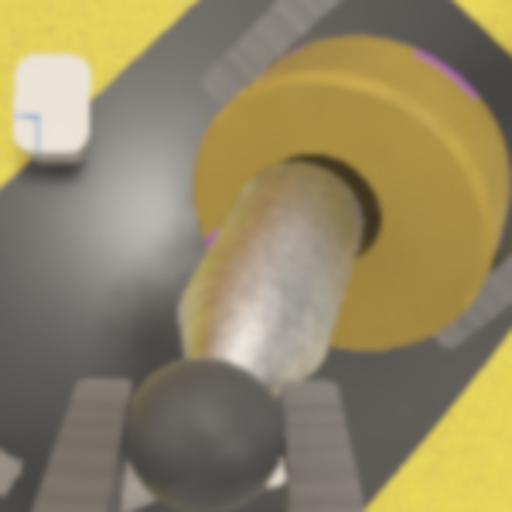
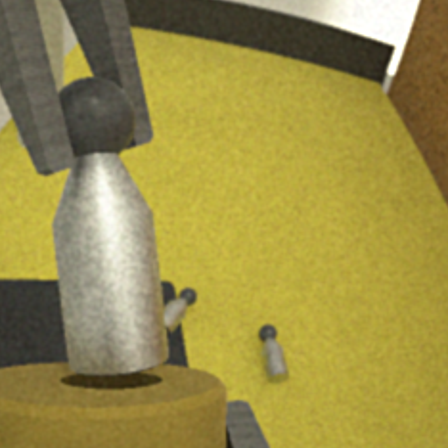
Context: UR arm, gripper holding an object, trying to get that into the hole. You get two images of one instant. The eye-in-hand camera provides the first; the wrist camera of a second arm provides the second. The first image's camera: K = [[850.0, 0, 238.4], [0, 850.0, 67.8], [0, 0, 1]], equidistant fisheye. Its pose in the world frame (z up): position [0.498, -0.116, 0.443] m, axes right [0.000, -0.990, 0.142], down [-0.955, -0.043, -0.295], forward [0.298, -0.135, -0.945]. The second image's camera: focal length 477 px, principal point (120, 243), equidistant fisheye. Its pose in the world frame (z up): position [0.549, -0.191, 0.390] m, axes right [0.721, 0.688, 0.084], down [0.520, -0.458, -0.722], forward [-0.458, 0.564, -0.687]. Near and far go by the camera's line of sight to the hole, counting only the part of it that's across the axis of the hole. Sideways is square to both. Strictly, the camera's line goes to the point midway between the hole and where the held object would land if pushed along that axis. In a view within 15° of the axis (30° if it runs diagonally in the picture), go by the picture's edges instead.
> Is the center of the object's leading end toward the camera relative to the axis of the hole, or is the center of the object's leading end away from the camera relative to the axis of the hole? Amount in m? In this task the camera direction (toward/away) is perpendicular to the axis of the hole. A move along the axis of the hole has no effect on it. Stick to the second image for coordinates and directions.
Away, 0.0018 m
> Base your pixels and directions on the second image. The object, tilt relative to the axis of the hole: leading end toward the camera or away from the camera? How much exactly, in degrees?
Away, 5.8°
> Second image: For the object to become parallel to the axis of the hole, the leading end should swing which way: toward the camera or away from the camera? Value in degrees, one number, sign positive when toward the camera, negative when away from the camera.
5.8
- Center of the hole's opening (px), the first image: (321, 210)
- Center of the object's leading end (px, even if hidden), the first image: (300, 217)
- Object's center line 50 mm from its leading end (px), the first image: (211, 419)
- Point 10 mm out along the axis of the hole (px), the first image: (300, 239)
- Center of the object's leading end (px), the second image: (119, 362)
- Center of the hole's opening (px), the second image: (111, 379)
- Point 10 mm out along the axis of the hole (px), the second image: (111, 333)
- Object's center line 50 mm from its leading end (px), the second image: (92, 133)
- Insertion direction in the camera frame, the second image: [0.01, 0.99, -0.11]
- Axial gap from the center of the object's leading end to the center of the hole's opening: 0.0034 m
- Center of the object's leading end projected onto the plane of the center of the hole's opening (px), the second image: (119, 378)
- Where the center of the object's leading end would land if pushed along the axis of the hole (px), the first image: (307, 208)
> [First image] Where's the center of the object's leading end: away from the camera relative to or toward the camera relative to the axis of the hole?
Away
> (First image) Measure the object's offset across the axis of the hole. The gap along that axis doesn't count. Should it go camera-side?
Yes.
